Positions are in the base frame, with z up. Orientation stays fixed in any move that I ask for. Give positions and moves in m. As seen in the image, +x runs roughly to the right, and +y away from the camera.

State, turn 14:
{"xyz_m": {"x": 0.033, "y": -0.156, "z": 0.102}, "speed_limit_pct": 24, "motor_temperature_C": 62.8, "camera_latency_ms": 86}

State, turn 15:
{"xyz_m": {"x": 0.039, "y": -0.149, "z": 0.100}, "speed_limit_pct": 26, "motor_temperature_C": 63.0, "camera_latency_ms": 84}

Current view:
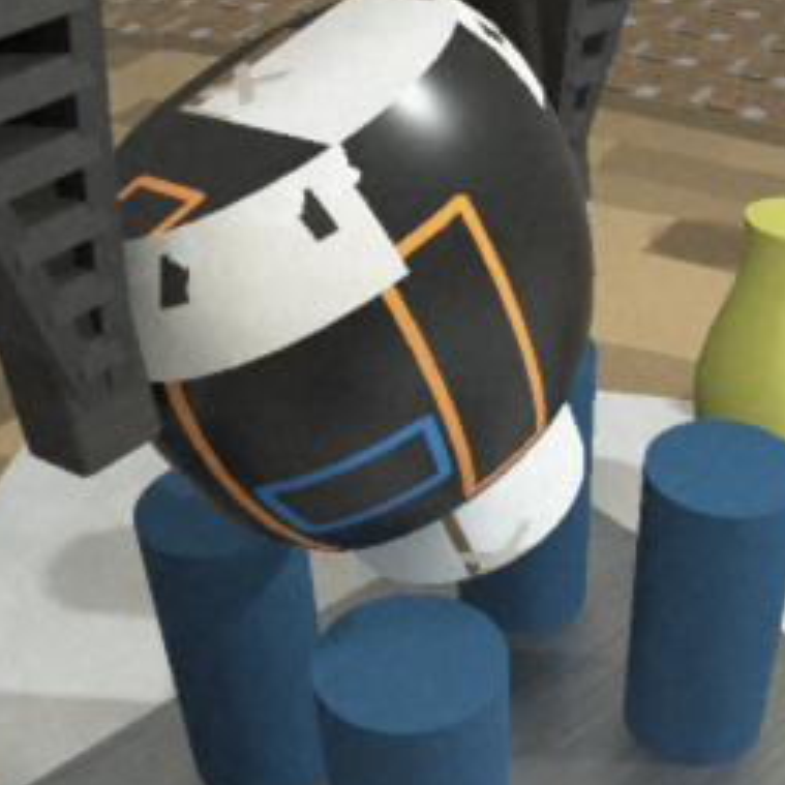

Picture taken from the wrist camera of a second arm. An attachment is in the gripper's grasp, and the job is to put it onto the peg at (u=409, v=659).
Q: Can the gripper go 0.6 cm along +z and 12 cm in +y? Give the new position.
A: {"x": 0.039, "y": -0.029, "z": 0.106}

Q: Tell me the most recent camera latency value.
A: 84 ms

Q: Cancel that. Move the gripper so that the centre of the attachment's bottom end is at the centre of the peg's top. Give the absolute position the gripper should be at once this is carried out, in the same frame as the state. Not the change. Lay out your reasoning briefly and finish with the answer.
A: Now at {"x": 0.039, "y": -0.149, "z": 0.100}
Move by {"x": -0.006, "y": -0.017, "z": -0.014}
x: 0.039 - 0.006 = 0.033
y: -0.149 - 0.017 = -0.166
z: 0.100 - 0.014 = 0.086
Final answer: {"x": 0.033, "y": -0.166, "z": 0.086}
